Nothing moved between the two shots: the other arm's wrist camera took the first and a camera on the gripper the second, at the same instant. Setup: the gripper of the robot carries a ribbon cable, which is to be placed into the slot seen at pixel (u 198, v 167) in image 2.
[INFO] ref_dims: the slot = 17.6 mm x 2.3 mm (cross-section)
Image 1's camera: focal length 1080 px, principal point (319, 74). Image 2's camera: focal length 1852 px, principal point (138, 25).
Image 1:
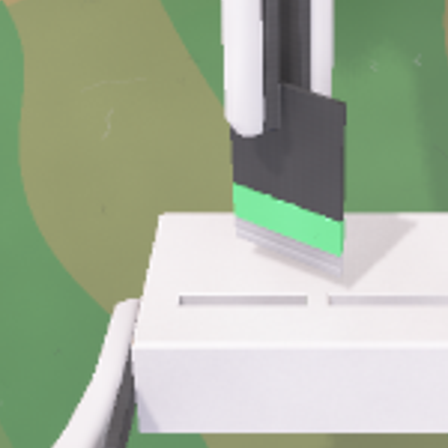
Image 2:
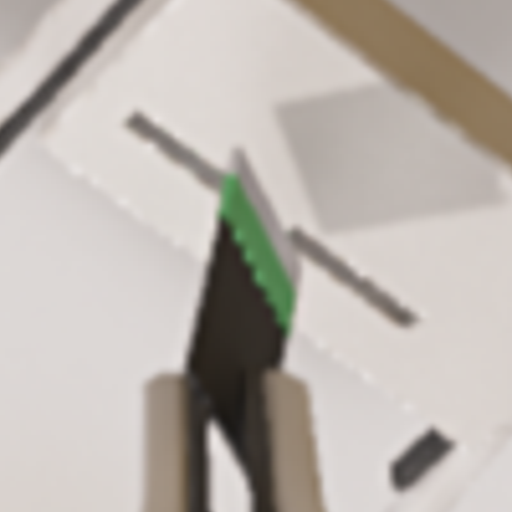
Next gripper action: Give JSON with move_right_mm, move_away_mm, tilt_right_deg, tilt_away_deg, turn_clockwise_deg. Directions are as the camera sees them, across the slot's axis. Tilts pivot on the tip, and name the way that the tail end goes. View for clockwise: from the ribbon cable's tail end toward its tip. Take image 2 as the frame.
{"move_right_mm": -7.3, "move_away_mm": -0.7, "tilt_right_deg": 5, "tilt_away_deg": -7, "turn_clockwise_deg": -28}

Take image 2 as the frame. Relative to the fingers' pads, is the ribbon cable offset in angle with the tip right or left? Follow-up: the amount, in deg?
right, 10°

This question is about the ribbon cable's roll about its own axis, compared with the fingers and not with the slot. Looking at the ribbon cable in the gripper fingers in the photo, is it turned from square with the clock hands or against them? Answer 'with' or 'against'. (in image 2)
against

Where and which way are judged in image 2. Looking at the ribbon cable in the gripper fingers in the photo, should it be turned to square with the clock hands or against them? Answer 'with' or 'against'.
with
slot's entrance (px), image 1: (242, 299)
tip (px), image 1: (288, 253)
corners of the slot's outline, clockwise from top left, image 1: (179, 293), (306, 293), (306, 304), (177, 304)
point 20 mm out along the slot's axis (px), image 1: (237, 177)
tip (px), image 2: (268, 209)
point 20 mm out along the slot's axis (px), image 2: (182, 289)
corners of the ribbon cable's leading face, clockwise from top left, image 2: (230, 147), (242, 145), (303, 267), (292, 270)
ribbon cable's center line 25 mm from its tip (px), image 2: (230, 396)
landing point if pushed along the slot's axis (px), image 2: (269, 180)
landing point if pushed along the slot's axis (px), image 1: (289, 282)

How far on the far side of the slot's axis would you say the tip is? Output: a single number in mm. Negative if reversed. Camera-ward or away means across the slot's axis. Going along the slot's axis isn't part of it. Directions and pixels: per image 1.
+3.3

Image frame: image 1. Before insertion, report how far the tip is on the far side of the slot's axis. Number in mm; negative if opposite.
+3.3

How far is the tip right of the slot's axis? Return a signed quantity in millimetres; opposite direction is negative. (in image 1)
+6.6

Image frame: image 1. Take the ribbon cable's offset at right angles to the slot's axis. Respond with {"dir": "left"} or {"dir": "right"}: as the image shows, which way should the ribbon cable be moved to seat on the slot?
{"dir": "left"}
